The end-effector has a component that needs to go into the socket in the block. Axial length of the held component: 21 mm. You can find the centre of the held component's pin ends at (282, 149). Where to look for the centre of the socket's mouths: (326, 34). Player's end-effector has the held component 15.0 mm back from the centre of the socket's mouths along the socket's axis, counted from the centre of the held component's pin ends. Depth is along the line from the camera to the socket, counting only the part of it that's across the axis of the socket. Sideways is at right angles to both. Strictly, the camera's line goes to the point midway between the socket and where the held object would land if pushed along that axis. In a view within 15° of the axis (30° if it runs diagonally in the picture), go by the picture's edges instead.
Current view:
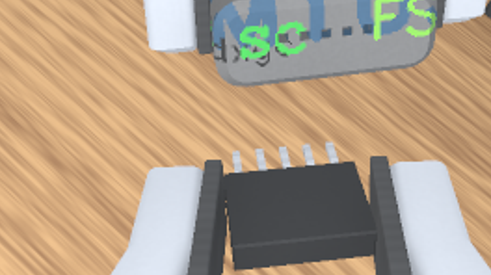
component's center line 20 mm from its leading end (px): (304, 244)
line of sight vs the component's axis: 39°
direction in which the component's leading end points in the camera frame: [-0.13, -0.55, 0.83]
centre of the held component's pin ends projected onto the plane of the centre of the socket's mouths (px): (265, 100)
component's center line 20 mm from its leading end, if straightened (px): (312, 234)

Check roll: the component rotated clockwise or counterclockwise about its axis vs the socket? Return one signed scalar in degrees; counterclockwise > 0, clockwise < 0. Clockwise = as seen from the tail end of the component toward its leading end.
0

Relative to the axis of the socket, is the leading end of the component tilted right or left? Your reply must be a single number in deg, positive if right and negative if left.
5

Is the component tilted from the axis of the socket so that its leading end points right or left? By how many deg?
right, 5°

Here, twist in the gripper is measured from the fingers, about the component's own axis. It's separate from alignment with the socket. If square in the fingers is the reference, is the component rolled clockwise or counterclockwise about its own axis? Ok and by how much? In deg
clockwise, 1°

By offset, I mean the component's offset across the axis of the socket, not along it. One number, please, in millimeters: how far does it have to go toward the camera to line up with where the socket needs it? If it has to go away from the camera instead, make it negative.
+6.6 mm

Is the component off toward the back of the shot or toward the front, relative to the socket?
Toward the back

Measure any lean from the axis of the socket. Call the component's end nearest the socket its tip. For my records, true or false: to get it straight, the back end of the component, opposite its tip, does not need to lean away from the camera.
True

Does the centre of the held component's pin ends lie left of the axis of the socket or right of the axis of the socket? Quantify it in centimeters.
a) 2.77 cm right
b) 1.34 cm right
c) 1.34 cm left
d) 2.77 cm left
c

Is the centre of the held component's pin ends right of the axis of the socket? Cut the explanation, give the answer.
no
